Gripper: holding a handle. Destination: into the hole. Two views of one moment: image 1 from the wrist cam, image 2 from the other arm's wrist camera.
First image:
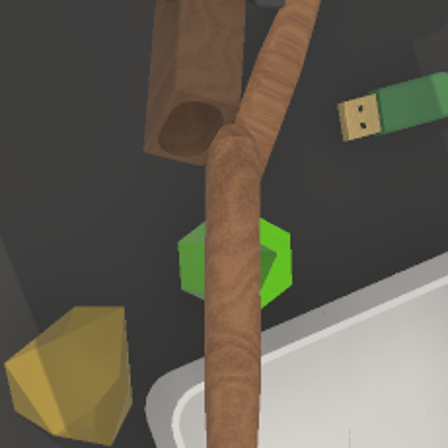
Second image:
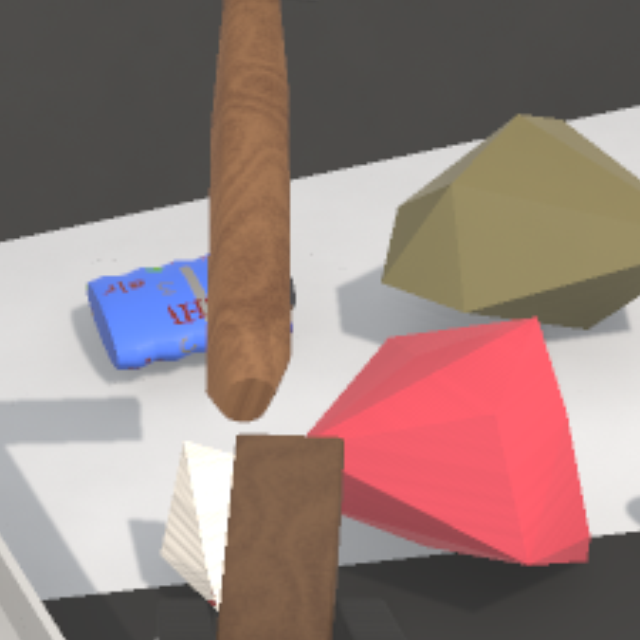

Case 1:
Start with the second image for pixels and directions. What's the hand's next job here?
Tilt the handle's rear end 4° to the right and 4° toward the viewer, pivoting on its leading end. Roll it 15° clockwise, as seen from its rear end. Move the handle 5.9 mm to the right and 7.3 mm away from the viewer. Then slide it straight in.
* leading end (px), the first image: (232, 138)
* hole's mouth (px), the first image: (189, 130)
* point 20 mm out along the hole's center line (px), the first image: (182, 230)
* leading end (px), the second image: (247, 400)
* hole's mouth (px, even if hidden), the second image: (291, 473)
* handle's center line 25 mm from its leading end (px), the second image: (248, 233)
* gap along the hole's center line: 5.3 mm
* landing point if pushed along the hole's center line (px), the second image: (243, 440)
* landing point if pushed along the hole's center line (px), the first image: (233, 111)
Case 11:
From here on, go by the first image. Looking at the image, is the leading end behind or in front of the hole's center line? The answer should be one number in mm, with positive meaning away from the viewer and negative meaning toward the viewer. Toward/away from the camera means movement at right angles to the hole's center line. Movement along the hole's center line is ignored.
-5.6
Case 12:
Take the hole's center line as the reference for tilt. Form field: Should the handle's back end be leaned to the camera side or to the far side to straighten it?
The back end should be leaned 5° to the camera side.
